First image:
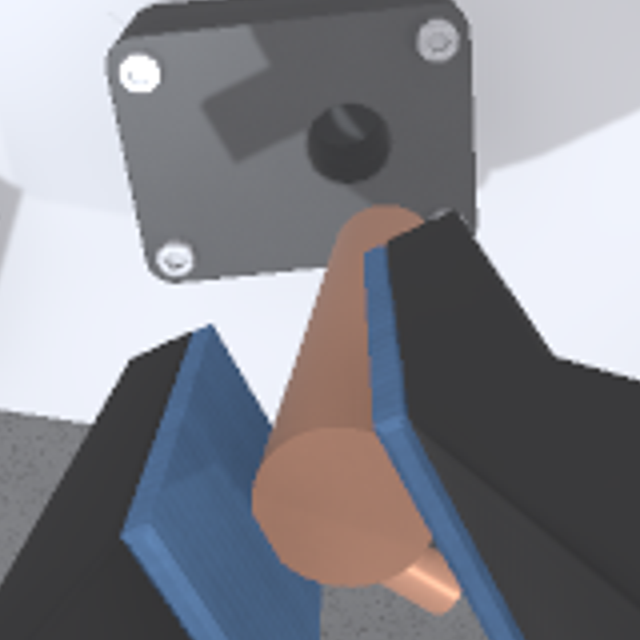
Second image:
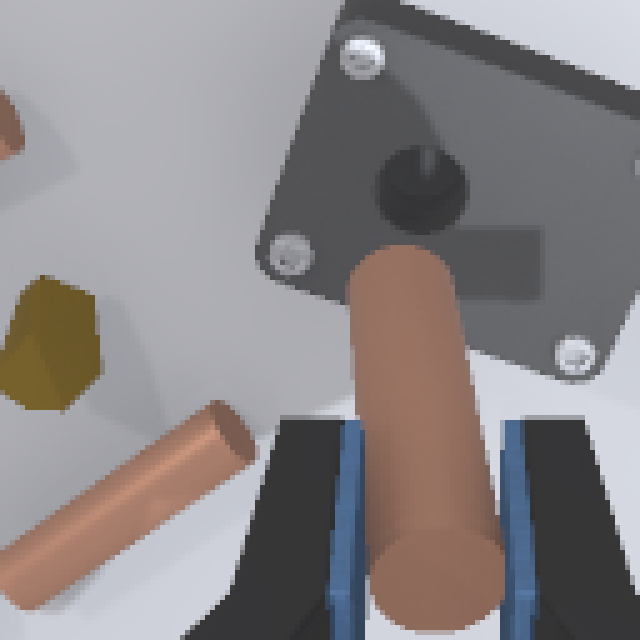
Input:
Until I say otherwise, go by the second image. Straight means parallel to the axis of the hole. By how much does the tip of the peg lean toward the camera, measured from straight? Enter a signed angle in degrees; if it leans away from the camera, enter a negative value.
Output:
9°

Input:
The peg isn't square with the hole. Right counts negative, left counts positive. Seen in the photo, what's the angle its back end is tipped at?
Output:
-5°

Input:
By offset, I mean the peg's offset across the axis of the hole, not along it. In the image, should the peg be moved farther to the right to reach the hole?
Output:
Yes
